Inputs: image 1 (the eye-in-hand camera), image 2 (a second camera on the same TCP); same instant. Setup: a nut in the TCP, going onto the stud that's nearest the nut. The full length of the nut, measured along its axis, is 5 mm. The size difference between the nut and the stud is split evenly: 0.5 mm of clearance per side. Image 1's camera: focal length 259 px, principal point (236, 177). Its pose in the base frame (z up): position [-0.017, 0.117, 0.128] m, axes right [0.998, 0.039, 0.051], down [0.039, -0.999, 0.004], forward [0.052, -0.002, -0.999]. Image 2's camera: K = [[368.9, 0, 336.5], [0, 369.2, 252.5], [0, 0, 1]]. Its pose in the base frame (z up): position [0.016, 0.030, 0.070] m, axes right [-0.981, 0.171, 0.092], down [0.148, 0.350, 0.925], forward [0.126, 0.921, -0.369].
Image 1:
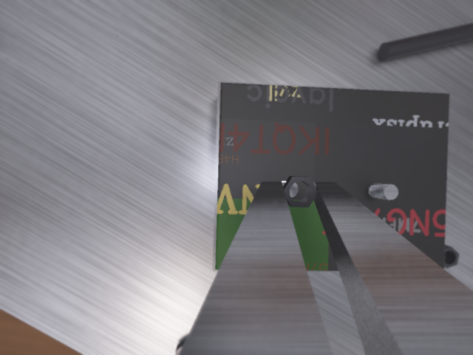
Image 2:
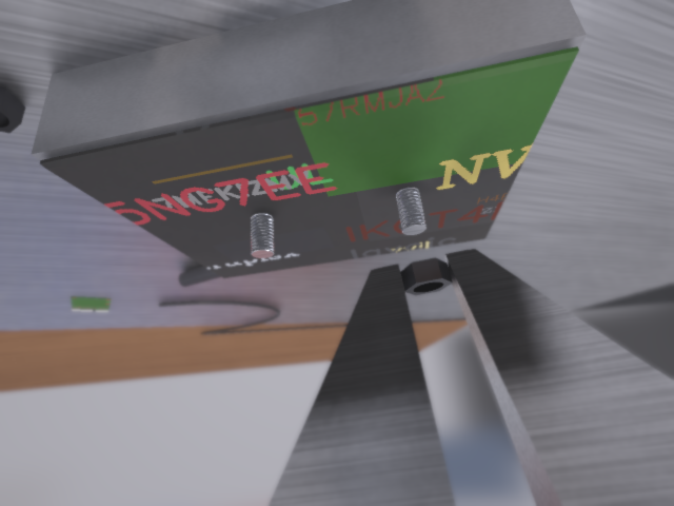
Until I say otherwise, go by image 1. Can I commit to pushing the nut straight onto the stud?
No. Swing the nut's rear end 3° right and 2° up in the image, pivoting on its leading end. Then slide it straight on.
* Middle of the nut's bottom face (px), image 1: (296, 190)
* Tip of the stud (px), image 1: (290, 189)
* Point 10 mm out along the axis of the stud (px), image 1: (298, 191)
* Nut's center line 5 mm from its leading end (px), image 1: (300, 192)
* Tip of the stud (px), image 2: (414, 230)
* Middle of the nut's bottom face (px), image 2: (423, 266)
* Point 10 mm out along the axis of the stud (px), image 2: (421, 269)
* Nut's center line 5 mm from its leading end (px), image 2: (428, 287)
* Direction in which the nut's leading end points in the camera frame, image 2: [-0.13, -0.90, 0.41]
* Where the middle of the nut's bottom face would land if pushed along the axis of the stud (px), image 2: (416, 230)
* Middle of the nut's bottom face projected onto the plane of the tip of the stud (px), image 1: (289, 189)

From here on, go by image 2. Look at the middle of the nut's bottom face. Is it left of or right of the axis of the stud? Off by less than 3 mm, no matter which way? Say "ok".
ok
